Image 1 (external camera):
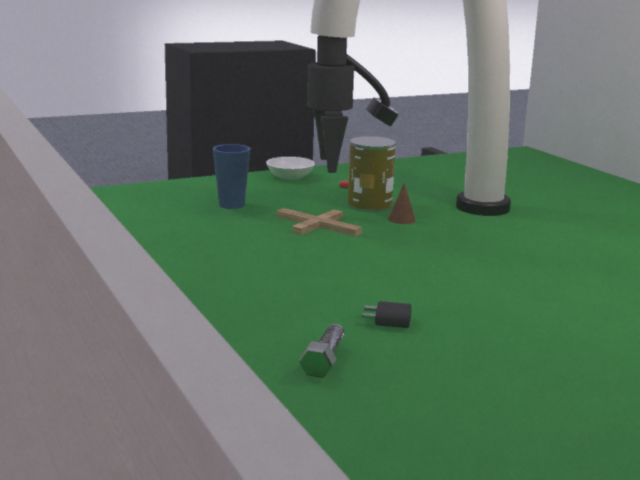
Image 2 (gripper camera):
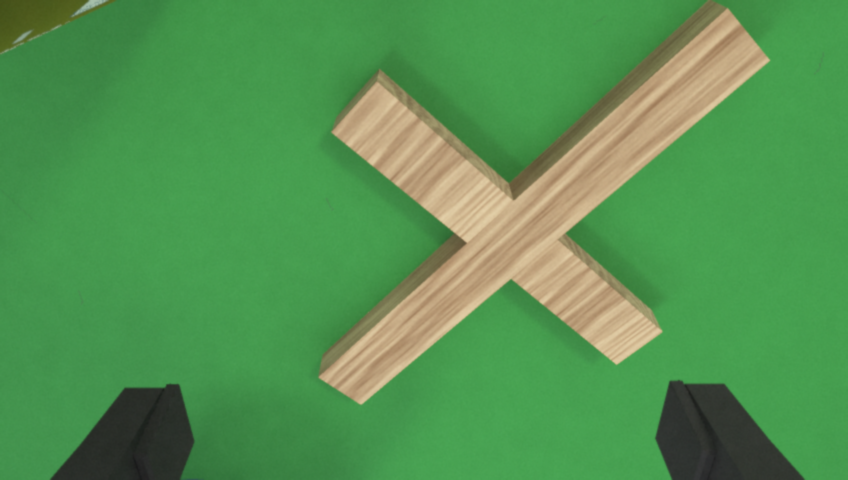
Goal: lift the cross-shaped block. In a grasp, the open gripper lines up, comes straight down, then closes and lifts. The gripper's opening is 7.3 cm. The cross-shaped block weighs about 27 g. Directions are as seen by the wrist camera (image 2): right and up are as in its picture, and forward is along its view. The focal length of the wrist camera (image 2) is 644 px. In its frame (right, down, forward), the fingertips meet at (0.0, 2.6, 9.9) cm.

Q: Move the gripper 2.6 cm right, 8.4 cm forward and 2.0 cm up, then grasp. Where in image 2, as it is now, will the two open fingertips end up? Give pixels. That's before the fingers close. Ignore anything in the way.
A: (388, 264) and (644, 262)

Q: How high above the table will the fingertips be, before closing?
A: 0.6 cm

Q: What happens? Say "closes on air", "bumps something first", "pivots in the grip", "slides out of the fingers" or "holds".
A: holds
